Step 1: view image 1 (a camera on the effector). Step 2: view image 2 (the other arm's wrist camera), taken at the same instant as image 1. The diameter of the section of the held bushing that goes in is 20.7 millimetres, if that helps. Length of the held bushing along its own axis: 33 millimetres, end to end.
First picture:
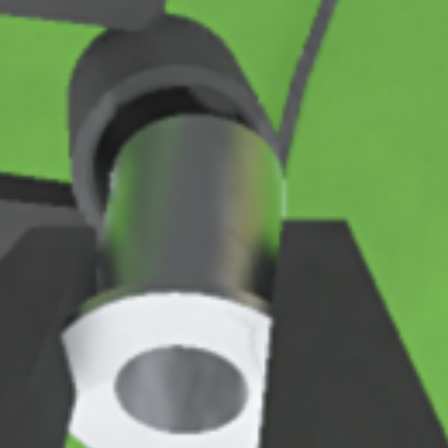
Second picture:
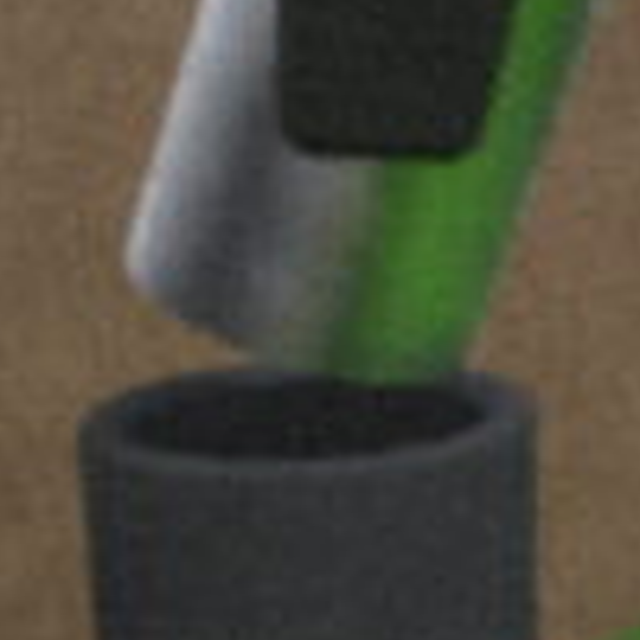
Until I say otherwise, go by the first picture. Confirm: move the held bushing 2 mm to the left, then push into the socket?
No. Swing the held bushing's rear end 14.5° to the right and 16.3° toward the viewer, pivoting on its tip. Then make that move, and slide it straight in.
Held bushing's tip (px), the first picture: (197, 184)
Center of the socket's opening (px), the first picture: (176, 169)
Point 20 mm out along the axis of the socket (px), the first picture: (194, 229)
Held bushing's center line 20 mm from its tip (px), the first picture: (188, 301)
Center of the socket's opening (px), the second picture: (305, 407)
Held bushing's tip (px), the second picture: (299, 299)
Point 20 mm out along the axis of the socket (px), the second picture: (292, 59)
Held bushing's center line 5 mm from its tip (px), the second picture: (325, 221)
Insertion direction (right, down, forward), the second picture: [0.00, 0.91, 0.42]
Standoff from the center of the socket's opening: 6 mm
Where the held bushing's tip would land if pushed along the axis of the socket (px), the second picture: (303, 399)
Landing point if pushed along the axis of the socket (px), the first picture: (192, 167)
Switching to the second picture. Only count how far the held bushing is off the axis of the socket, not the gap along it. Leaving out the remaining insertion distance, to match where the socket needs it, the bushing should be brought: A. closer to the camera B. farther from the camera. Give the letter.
A
